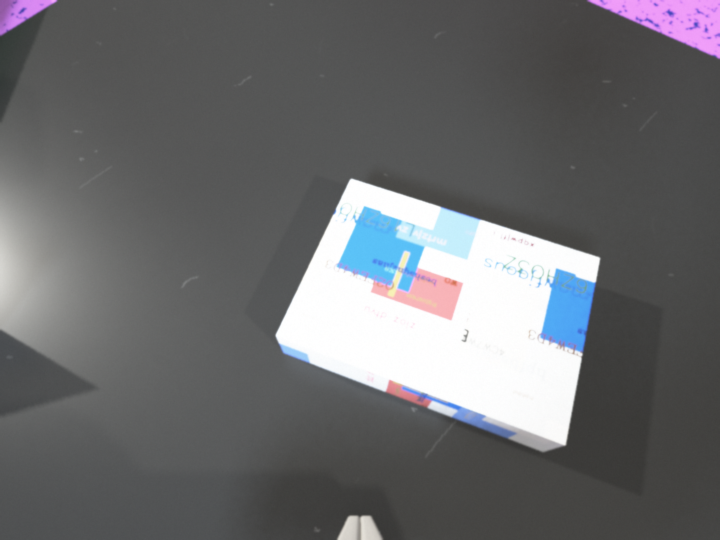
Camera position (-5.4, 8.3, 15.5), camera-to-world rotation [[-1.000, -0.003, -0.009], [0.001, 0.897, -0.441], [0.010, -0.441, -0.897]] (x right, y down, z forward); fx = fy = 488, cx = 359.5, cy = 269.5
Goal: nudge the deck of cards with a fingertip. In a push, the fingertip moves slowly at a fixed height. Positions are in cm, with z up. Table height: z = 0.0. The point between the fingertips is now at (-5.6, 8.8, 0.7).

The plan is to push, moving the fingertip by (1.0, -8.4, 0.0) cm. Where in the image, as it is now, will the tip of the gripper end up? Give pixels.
(329, 254)

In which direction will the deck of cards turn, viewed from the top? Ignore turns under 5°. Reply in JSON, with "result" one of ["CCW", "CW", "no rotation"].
{"result": "CW"}
